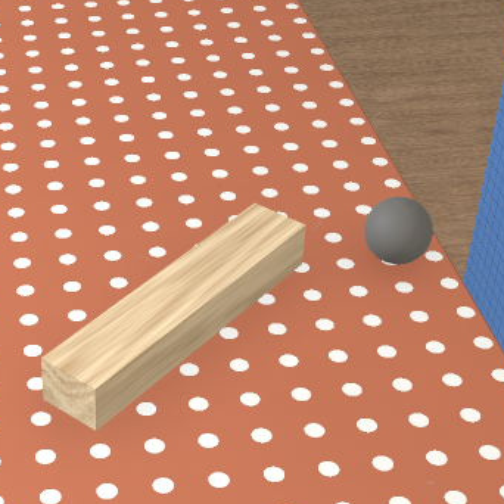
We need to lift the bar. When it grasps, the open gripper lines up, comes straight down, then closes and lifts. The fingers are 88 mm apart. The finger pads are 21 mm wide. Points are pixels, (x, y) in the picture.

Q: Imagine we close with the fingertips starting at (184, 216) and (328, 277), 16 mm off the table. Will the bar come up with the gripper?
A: Yes
